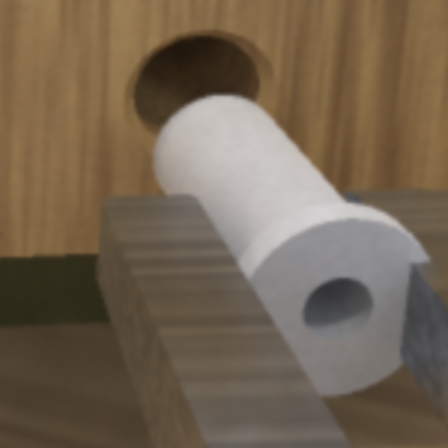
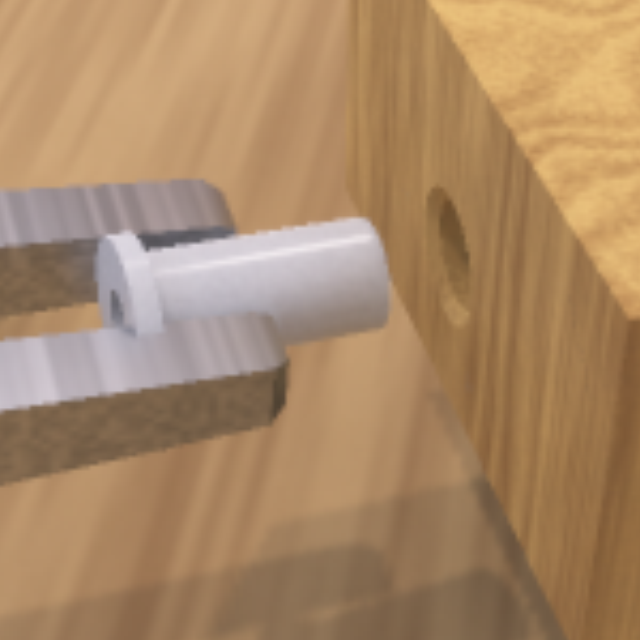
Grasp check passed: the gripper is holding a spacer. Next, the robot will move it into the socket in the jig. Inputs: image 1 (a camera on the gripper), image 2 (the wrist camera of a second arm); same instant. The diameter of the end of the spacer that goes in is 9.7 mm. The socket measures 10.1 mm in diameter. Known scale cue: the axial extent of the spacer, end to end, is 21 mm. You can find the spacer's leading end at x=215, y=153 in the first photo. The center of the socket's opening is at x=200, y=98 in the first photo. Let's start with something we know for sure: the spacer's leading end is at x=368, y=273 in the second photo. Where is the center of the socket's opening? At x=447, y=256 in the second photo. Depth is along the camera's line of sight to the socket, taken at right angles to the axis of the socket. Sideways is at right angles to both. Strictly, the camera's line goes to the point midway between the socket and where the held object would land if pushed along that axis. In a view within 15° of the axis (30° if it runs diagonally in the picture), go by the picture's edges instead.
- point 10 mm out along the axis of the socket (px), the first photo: x=238, y=166
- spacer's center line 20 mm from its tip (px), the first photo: x=328, y=297
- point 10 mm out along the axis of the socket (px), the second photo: x=334, y=277
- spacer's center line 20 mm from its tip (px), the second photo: x=135, y=314
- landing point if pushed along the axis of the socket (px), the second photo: x=444, y=259
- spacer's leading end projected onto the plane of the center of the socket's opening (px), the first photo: x=191, y=107

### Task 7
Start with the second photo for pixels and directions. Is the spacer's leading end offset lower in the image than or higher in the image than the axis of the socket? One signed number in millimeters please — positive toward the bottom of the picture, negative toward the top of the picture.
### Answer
0

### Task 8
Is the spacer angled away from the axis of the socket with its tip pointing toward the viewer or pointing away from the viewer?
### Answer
away

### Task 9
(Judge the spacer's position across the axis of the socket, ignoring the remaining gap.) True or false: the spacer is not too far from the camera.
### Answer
False

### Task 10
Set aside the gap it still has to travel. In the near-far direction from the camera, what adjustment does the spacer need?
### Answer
Move it nearer the camera.

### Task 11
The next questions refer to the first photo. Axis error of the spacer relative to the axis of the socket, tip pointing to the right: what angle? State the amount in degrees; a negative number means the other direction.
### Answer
-5.6

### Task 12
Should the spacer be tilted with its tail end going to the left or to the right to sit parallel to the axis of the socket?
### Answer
left
